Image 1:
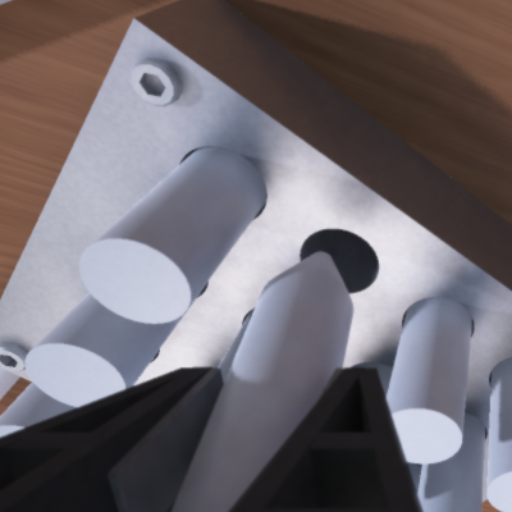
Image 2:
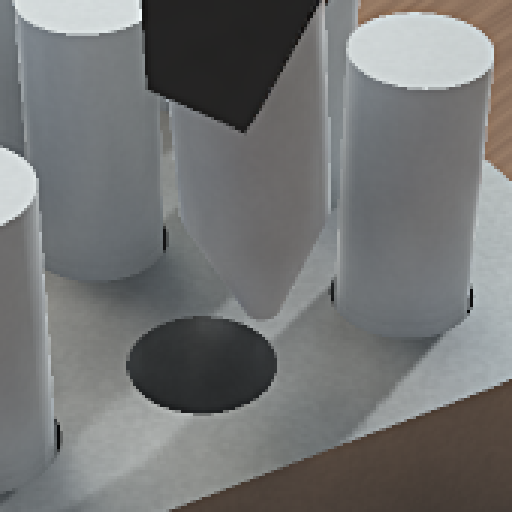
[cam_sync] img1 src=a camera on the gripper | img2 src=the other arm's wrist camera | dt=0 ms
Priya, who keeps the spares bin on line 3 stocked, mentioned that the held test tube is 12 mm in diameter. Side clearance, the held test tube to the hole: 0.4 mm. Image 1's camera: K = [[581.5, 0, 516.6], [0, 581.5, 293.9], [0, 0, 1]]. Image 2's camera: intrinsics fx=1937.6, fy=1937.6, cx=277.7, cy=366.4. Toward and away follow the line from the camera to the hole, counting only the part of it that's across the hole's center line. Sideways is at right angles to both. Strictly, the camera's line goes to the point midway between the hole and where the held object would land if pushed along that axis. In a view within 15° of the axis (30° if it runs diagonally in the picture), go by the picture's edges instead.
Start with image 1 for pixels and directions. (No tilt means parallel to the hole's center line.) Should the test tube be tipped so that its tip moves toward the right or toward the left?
Its tip should move toward the right.
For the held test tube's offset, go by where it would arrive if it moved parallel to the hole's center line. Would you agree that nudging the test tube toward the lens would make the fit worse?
Yes
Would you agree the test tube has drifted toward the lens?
Yes
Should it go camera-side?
No.
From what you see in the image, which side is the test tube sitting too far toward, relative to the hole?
The left
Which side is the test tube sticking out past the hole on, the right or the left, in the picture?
left
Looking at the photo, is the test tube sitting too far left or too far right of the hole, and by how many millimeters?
Too far left, 2.6 mm
